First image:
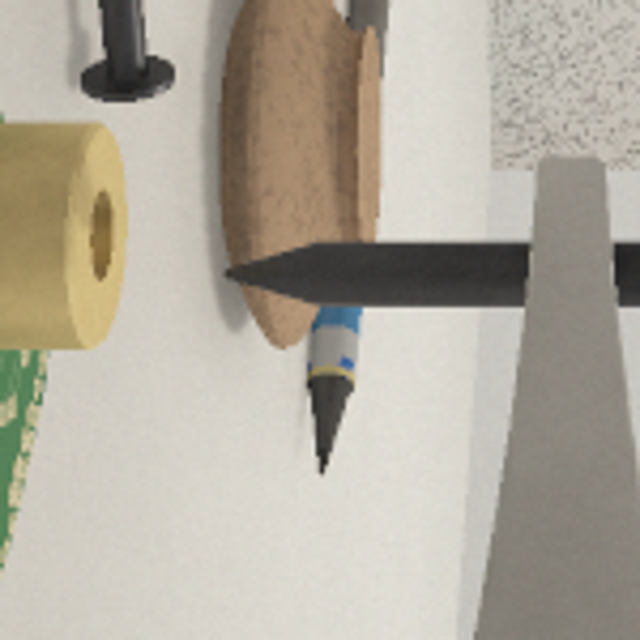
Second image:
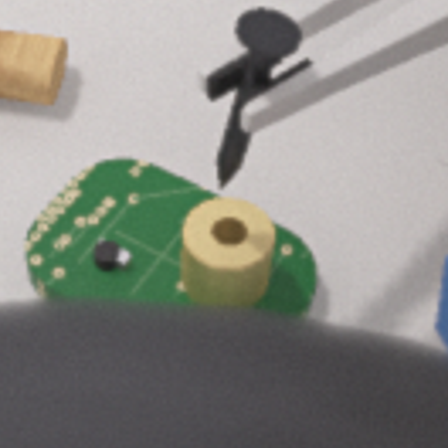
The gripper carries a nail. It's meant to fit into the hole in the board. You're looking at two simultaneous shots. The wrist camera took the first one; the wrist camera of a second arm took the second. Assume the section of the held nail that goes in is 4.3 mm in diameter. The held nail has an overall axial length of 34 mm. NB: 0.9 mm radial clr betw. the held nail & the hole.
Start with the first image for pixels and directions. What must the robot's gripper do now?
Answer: Swing the nail's rear end 8.2° away from the viewer, pivoting on its tip. Move the nail 2.6 mm toward the top of the picture and 1.7 mm toward the viewer. Then slide it straight in.
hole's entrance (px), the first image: [102, 234]
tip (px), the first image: [226, 273]
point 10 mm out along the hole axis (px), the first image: [251, 234]
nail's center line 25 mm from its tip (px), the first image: [591, 274]
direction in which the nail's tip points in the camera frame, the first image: [-0.99, 0.02, 0.14]
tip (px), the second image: [221, 188]
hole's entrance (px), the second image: [229, 231]
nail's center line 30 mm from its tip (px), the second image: [262, 52]
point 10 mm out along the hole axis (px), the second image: [233, 192]
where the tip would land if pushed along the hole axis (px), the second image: [218, 219]
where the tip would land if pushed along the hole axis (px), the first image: [106, 273]
